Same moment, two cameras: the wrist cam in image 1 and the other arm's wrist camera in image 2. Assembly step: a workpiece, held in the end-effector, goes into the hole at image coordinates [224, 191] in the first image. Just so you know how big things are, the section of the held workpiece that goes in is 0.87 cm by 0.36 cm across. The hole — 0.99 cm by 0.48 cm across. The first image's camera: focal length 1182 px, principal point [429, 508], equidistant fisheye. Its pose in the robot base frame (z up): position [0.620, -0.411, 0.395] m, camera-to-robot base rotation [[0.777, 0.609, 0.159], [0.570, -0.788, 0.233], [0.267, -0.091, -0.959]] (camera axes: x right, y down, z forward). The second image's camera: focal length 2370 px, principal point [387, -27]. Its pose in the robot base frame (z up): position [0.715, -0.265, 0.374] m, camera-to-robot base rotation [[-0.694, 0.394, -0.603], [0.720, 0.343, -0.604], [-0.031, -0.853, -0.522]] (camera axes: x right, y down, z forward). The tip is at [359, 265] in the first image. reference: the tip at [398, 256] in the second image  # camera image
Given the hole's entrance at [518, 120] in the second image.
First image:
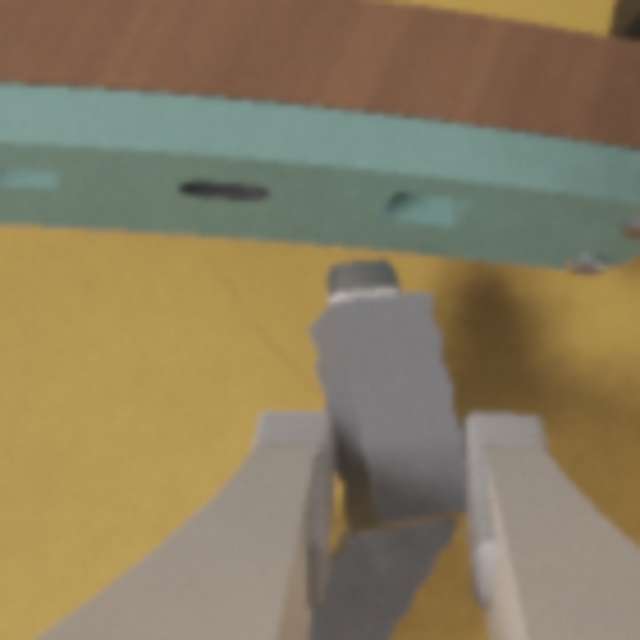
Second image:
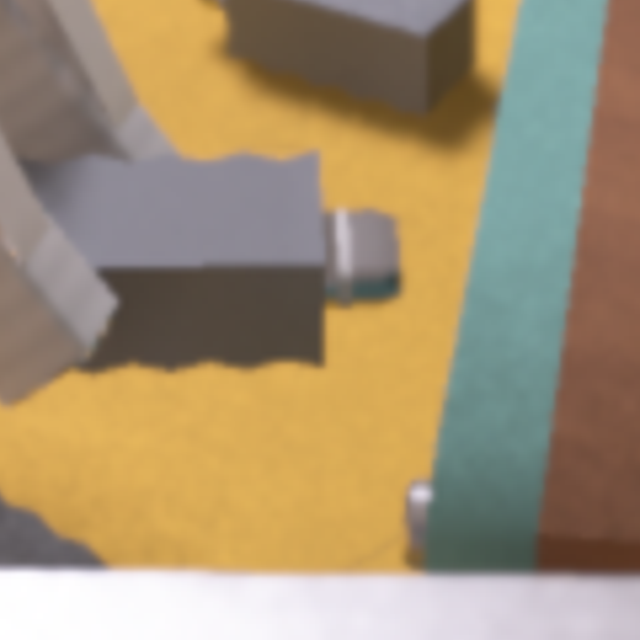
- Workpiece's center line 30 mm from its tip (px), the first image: [411, 518]
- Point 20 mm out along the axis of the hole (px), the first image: [214, 361]
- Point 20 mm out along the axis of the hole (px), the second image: [267, 106]
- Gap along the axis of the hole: 7 mm
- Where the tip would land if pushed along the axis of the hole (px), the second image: [496, 263]
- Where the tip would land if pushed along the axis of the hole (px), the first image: [361, 207]
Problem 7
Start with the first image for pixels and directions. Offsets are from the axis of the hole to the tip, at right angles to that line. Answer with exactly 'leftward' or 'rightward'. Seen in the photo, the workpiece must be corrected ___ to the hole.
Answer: leftward
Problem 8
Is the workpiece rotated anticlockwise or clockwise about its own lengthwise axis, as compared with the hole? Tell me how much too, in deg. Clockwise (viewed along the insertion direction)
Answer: Clockwise, 5°
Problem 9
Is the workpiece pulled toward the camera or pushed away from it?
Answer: pushed
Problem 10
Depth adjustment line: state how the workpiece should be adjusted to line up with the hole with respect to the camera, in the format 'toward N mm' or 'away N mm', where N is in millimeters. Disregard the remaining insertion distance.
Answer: toward 4 mm
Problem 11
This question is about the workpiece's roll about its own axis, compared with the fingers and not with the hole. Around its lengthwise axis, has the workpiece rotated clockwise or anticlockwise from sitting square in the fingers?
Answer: Clockwise
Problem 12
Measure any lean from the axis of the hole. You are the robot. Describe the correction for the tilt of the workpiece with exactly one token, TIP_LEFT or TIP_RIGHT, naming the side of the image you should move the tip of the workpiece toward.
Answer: TIP_RIGHT
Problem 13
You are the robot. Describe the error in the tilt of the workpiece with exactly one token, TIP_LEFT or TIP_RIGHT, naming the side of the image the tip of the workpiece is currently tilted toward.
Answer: TIP_LEFT
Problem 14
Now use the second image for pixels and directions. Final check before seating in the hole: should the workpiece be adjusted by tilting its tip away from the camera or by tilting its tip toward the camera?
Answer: It should be adjusted by tilting its tip 11° toward the camera.
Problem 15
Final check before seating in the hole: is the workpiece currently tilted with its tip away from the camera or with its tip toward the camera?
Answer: It is tilted with its tip 11° away from the camera.
